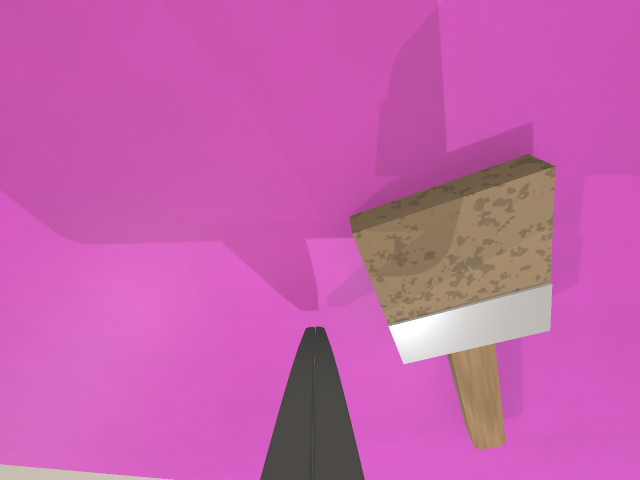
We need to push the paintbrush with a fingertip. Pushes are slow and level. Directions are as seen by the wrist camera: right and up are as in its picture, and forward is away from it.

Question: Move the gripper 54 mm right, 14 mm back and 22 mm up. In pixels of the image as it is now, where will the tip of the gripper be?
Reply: (460, 282)

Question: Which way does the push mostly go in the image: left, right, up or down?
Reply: right

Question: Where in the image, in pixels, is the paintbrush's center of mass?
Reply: (464, 327)

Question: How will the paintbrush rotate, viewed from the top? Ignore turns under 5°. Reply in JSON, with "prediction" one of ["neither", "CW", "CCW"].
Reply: {"prediction": "CW"}

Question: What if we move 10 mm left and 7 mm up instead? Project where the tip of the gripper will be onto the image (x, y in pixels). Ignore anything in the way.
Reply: (291, 314)
